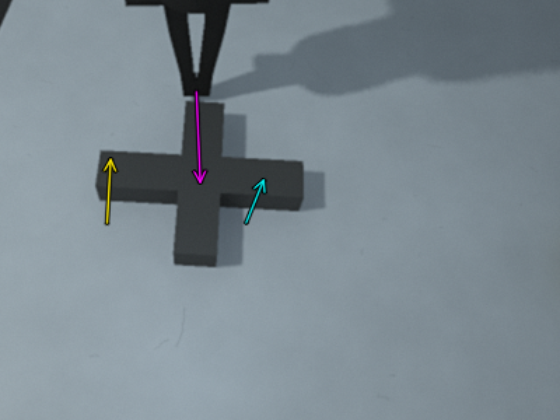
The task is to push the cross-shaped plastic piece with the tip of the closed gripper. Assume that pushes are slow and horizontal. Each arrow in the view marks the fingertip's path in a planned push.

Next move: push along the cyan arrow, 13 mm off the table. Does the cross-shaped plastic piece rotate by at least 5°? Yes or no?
Yes
